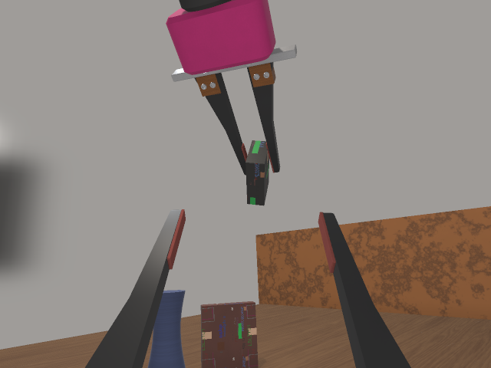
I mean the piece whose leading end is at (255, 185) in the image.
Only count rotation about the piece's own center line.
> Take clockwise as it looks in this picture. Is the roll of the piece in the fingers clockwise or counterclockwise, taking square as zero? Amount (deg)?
13° clockwise
